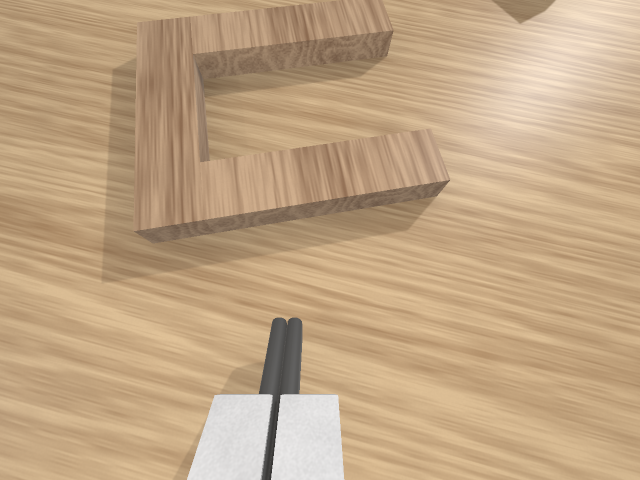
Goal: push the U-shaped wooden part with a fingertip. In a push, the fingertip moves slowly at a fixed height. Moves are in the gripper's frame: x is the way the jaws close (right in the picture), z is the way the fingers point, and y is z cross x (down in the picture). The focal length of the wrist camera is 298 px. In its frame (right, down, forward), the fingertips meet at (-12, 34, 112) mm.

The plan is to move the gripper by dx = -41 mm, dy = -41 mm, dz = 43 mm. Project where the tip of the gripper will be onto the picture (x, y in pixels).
(198, 189)

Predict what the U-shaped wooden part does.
It slides, and turns clockwise by about 10° (seen from above).

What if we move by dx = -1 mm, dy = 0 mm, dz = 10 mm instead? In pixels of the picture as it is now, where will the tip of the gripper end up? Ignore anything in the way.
(288, 312)
